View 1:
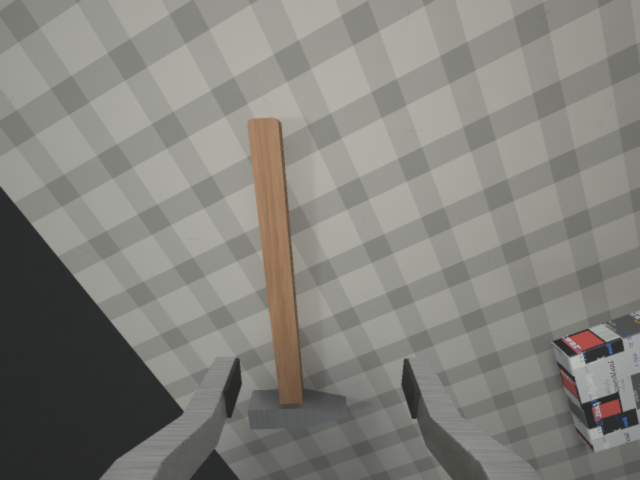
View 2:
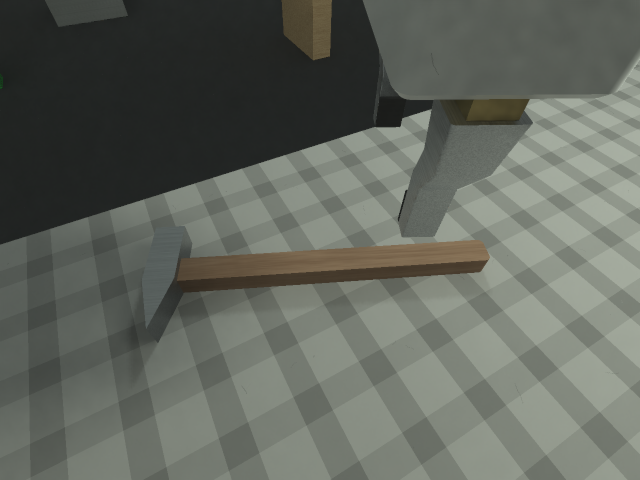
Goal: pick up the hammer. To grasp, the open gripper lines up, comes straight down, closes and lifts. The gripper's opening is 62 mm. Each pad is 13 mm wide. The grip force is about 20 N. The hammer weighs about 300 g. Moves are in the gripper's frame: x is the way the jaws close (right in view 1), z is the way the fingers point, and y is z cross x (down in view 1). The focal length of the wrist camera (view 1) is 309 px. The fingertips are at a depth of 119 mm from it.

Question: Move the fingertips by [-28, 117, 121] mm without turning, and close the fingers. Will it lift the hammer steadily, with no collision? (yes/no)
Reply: yes

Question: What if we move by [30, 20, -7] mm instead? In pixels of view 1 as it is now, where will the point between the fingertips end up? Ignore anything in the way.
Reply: [398, 426]

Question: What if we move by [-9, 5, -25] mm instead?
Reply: [291, 442]

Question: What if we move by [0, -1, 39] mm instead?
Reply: [321, 313]

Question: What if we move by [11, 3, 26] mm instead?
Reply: [345, 336]

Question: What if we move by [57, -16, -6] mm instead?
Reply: [486, 348]

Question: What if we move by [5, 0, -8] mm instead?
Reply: [336, 386]
